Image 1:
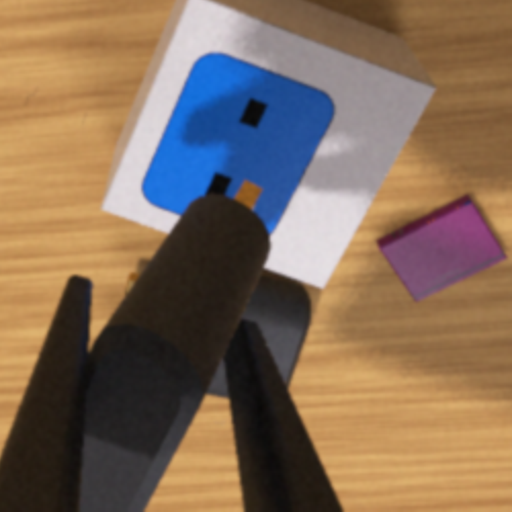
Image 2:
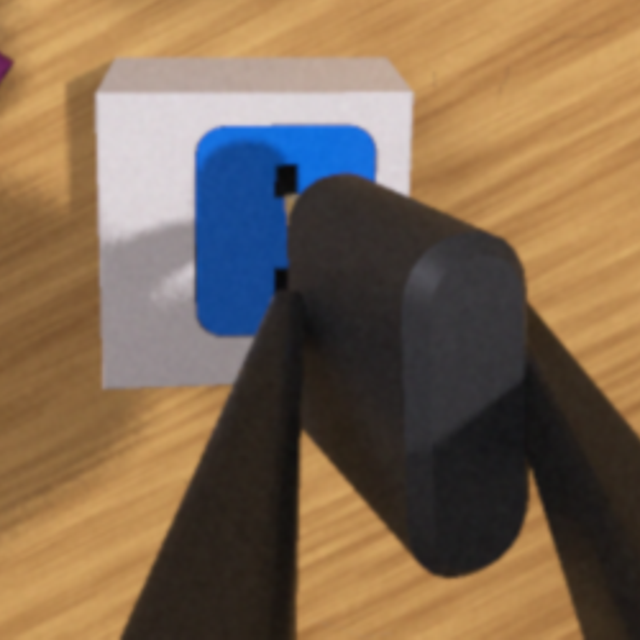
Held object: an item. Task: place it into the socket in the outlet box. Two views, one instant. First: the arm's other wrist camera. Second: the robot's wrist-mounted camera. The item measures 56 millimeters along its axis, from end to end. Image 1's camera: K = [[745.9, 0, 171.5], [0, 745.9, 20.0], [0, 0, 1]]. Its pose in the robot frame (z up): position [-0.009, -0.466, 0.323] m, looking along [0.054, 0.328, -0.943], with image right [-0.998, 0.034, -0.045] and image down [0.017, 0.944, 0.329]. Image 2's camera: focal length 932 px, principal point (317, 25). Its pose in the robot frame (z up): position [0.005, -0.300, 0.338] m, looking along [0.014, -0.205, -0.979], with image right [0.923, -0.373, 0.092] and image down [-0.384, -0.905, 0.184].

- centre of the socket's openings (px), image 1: (235, 150)
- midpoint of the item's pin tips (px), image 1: (230, 232)
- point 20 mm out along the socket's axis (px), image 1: (238, 195)
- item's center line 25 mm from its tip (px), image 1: (187, 308)
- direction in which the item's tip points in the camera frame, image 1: [0.38, -0.31, 0.87]
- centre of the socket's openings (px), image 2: (285, 232)
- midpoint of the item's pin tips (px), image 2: (298, 274)
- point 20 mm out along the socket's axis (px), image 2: (292, 277)
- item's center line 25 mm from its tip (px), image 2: (362, 324)
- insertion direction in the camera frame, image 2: [-0.09, -0.18, 0.98]
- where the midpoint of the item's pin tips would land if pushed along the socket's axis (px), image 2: (288, 212)
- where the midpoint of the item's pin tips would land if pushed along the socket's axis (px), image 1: (227, 164)
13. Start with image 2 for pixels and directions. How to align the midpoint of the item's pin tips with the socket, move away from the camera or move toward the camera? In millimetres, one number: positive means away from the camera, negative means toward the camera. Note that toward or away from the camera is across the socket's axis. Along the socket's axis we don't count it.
4
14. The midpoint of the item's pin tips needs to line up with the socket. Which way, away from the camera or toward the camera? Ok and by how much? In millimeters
4 mm away
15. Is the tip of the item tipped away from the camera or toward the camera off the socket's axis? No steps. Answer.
away
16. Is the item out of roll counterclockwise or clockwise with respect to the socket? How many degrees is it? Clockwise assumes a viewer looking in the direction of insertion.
1° counterclockwise
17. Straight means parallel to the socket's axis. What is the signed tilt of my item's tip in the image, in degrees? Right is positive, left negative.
-19°
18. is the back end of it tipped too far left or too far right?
right
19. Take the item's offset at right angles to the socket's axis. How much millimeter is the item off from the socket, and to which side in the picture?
1 mm to the right
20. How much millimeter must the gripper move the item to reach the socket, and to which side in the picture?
1 mm to the left
